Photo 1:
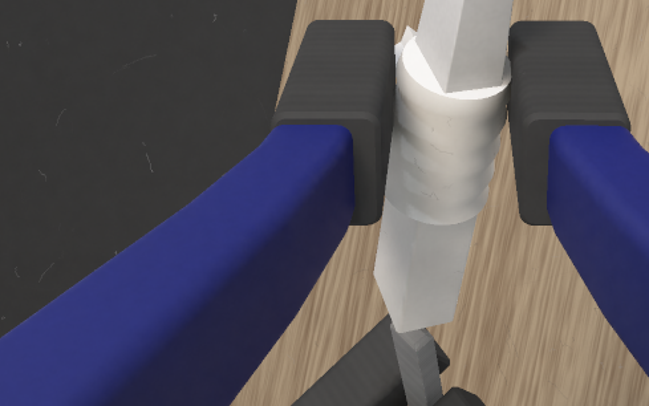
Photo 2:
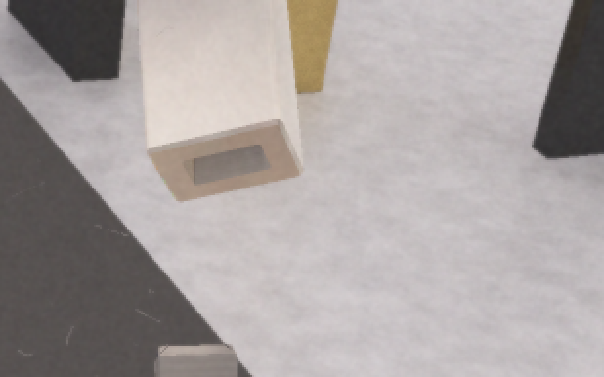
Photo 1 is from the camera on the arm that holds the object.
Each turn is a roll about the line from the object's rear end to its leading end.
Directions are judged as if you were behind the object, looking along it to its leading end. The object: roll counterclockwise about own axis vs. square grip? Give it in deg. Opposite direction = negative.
21
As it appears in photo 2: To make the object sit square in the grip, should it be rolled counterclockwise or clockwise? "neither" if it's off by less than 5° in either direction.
counterclockwise
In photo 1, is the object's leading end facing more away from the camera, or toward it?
away
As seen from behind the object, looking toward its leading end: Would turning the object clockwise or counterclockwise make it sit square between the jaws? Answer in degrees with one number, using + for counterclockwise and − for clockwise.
-21
